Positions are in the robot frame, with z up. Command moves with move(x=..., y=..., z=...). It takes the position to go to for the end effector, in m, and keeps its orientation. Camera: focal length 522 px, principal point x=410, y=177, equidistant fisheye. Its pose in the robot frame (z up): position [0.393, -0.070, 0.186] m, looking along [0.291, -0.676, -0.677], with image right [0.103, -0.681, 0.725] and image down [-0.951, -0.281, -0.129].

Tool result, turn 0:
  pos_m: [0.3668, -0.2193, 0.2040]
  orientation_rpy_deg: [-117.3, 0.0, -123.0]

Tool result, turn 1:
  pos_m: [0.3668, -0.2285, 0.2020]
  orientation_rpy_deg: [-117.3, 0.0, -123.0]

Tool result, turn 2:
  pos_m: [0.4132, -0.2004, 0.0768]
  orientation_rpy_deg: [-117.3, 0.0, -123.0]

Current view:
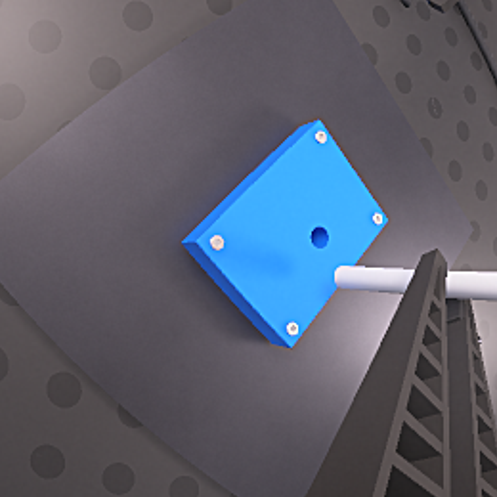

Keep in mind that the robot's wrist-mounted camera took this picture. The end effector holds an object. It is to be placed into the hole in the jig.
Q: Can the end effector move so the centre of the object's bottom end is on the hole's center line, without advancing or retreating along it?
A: move(x=0.4284, y=-0.1964, z=0.0768)
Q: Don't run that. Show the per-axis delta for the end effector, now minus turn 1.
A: [0.0464, 0.0281, -0.1252]
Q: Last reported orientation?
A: [-117.3, 0.0, -123.0]
